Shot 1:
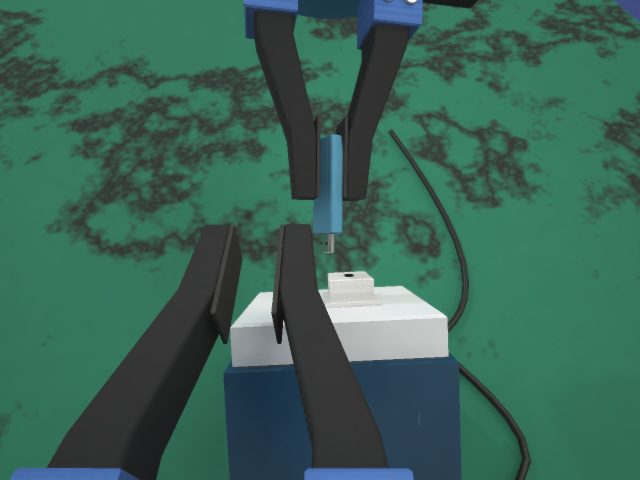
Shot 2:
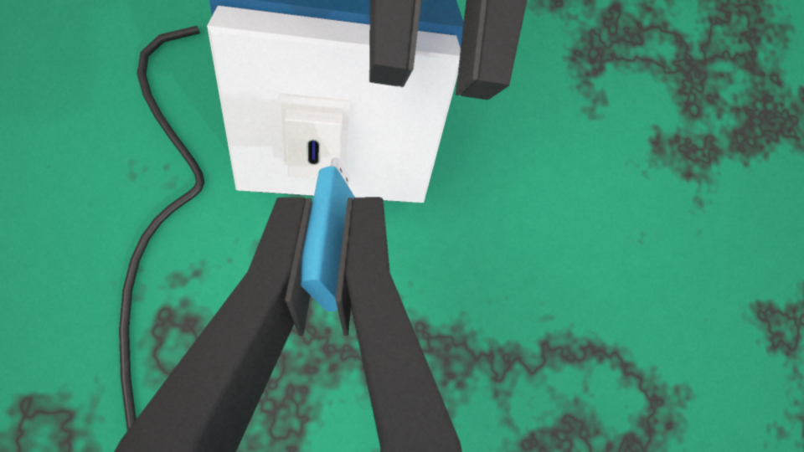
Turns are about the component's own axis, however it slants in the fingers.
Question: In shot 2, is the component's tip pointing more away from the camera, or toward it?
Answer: Away
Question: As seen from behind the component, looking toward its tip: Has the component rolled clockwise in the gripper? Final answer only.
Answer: No
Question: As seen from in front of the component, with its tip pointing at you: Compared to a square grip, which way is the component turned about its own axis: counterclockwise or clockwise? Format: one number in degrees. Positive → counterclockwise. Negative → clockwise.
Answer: -20
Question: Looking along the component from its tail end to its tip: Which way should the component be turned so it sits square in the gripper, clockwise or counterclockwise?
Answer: Clockwise
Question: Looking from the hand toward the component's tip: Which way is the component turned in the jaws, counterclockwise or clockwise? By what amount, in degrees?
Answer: 20° counterclockwise
